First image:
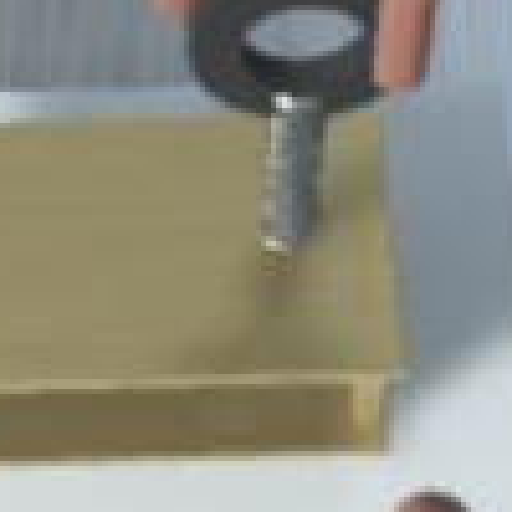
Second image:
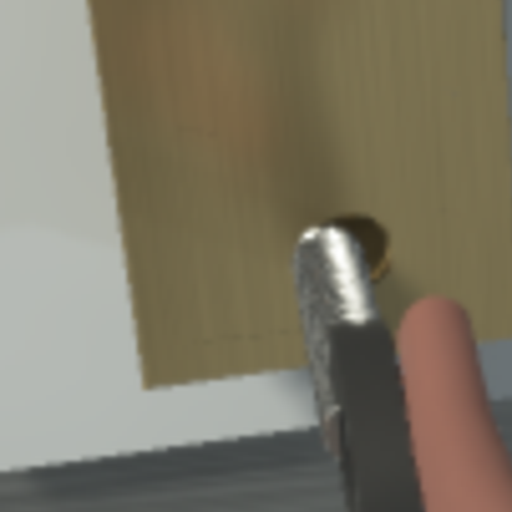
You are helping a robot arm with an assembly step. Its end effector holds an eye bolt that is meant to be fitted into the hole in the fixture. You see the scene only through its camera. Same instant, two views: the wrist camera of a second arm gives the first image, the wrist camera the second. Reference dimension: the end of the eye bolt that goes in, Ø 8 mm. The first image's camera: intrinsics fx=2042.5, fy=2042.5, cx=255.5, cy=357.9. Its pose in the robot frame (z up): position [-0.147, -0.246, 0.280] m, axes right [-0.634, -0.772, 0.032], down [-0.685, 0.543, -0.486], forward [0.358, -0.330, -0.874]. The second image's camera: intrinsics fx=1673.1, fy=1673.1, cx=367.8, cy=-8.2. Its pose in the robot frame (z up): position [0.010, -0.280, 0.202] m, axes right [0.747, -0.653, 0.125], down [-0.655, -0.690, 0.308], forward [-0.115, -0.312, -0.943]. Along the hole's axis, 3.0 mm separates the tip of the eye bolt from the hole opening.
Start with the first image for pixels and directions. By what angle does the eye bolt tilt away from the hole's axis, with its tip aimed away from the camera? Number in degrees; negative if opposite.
0
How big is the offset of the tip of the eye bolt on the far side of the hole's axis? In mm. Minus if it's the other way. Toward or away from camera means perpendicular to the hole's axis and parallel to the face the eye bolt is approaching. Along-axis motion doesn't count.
-3.0
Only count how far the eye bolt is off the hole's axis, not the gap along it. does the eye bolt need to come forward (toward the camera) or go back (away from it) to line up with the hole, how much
back, 3.0 mm
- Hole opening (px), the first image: (295, 221)
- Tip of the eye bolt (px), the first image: (287, 227)
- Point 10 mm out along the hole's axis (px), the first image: (298, 182)
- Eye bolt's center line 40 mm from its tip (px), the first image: (302, 52)
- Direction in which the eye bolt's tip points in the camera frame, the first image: [-0.03, 0.49, 0.87]
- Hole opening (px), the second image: (350, 253)
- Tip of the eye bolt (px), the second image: (326, 258)
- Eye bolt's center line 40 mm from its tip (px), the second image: (374, 469)
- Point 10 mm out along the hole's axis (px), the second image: (361, 296)
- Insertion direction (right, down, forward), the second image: [-0.13, -0.31, 0.94]
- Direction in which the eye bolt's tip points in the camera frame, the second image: [-0.13, -0.31, 0.94]
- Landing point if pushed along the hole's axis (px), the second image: (324, 245)
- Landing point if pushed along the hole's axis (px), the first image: (286, 238)
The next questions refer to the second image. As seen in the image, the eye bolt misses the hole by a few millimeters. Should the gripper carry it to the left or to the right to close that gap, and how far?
To the right, 2.7 mm
